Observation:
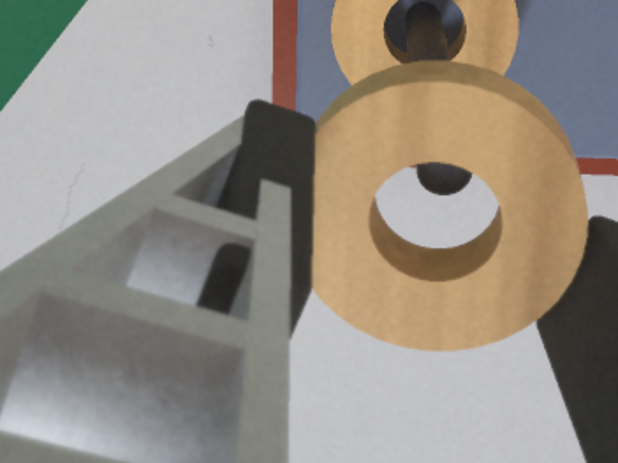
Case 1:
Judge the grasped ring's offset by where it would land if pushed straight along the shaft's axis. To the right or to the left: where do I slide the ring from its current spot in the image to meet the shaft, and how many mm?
To the right, 1.1 mm
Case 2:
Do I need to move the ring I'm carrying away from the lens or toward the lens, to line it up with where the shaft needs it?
I need to move it toward the lens.
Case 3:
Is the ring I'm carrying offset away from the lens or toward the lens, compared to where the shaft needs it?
It's offset away from the lens.
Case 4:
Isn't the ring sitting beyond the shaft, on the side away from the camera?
Yes
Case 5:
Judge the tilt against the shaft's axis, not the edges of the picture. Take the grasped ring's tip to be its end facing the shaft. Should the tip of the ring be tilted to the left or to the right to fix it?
The tip should be tilted to the left.
